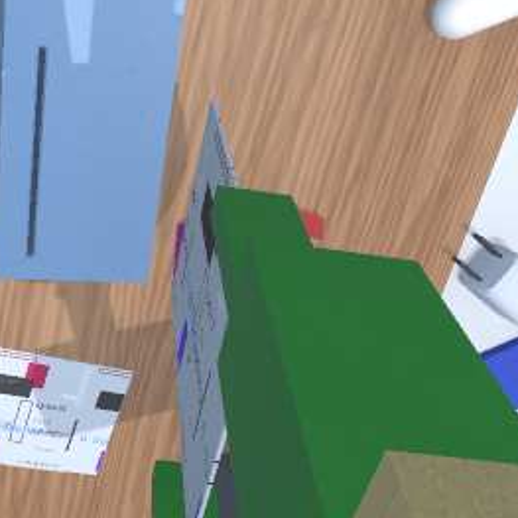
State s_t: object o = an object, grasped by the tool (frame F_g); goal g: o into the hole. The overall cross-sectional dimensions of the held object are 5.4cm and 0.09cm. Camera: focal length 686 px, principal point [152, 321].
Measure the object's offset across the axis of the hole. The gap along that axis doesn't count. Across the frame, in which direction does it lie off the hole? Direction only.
right
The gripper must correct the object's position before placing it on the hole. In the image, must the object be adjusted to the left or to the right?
To the left
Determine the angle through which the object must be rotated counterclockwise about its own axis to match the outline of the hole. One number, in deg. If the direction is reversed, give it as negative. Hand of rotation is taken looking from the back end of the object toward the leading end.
0
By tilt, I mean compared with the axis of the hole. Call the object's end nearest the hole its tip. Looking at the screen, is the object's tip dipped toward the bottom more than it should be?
No
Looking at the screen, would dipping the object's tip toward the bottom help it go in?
Yes
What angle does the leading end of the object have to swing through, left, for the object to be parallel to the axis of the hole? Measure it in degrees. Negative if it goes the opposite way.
+14
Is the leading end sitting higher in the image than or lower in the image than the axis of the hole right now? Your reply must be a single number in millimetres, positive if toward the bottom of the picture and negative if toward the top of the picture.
+8.9
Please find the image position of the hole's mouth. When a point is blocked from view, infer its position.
[35, 158]
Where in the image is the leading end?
[191, 202]
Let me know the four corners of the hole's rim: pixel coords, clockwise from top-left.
[39, 50], [45, 51], [33, 254], [27, 254]
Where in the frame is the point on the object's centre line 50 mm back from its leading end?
[205, 310]
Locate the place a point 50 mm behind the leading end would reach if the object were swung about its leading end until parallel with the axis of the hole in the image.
[270, 273]
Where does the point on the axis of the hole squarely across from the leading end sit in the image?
[45, 177]
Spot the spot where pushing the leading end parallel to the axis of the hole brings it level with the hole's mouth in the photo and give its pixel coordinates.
[169, 183]
